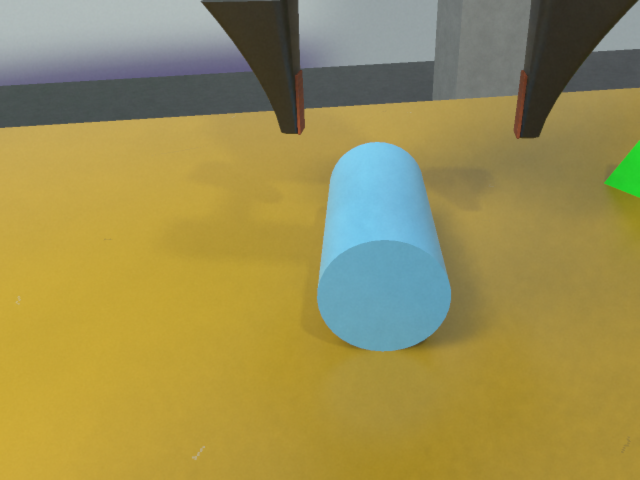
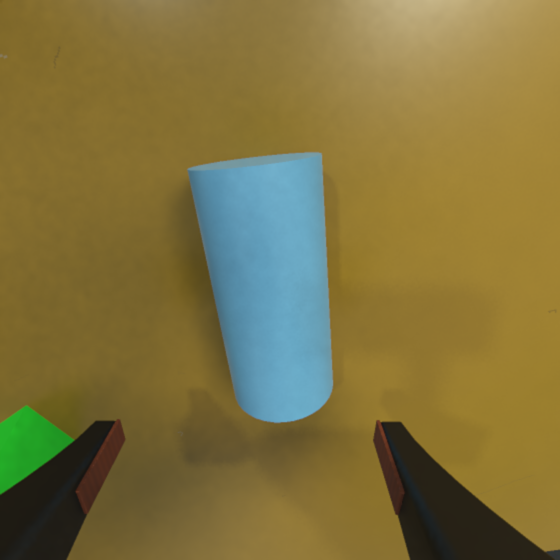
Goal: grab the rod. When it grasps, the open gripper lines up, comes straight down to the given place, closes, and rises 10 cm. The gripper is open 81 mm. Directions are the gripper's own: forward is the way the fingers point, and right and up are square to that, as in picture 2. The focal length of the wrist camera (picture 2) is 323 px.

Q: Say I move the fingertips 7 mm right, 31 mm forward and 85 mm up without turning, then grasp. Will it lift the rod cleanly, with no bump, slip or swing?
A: No

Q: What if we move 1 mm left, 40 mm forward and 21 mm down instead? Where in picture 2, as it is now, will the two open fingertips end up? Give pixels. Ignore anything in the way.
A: (168, 389) and (344, 389)

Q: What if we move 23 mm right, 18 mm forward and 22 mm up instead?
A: (201, 338) and (435, 339)
